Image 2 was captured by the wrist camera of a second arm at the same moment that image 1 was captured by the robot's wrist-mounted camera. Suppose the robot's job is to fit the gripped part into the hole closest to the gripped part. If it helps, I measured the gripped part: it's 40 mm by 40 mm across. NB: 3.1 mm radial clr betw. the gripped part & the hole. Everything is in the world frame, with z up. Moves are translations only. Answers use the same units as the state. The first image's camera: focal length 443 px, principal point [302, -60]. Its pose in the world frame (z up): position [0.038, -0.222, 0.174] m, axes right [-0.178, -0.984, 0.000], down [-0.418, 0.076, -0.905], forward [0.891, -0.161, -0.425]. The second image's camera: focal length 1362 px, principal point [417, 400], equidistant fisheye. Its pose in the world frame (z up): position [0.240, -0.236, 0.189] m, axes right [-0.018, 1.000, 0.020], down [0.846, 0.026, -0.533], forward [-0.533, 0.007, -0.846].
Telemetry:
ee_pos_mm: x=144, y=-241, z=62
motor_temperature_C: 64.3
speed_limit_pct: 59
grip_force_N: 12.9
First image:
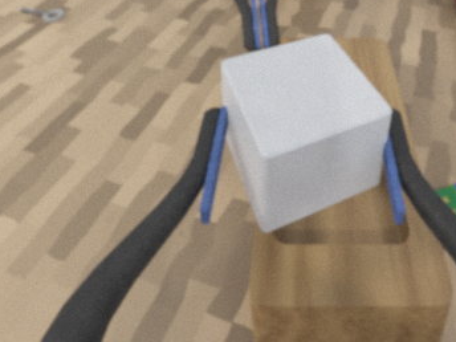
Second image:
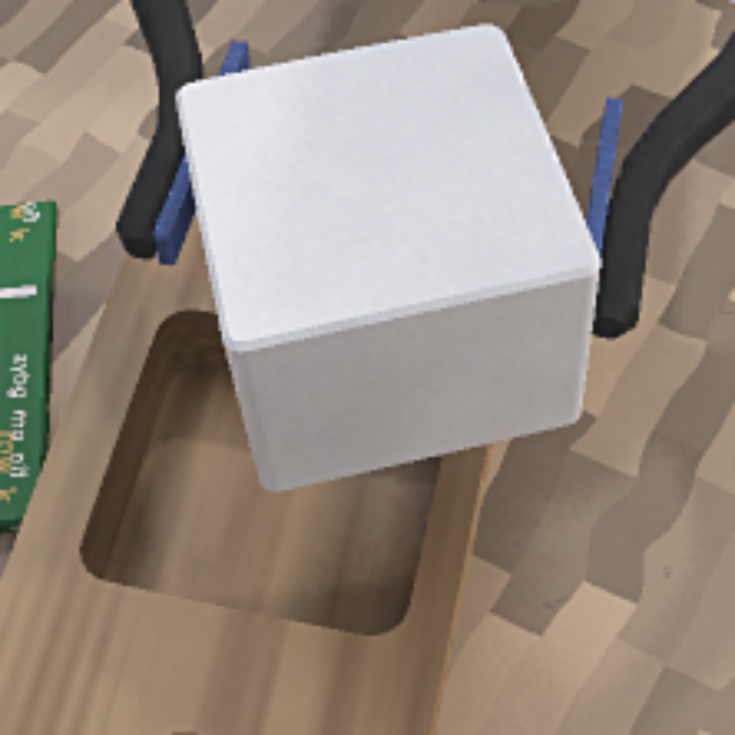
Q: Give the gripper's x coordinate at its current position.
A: 144
